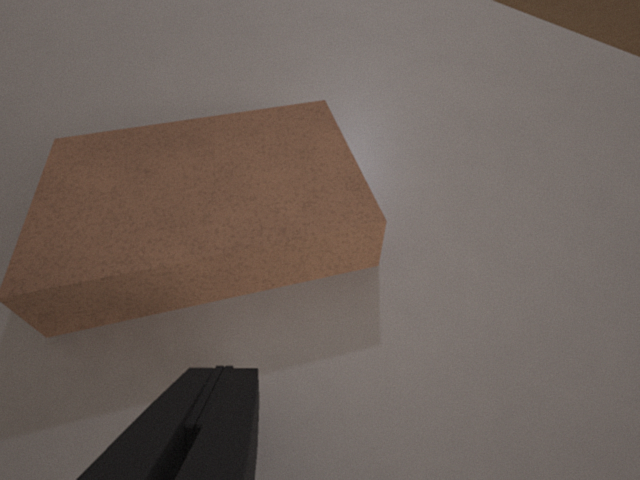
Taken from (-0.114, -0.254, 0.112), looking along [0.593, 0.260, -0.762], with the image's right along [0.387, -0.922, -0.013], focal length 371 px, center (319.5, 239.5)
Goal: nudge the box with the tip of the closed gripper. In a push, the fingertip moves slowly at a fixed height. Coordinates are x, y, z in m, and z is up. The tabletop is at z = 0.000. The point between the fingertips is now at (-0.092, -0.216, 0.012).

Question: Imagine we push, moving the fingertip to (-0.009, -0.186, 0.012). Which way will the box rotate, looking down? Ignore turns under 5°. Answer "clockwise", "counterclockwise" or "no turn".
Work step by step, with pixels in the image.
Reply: The push goes from (226, 380) to (270, 170).
In the image, it goes mostly up.
The center of mass is at (208, 199).
The push's line passes right of the center of mass.
Pushing up, right of the center of mass, turns it counterclockwise.
Answer: counterclockwise
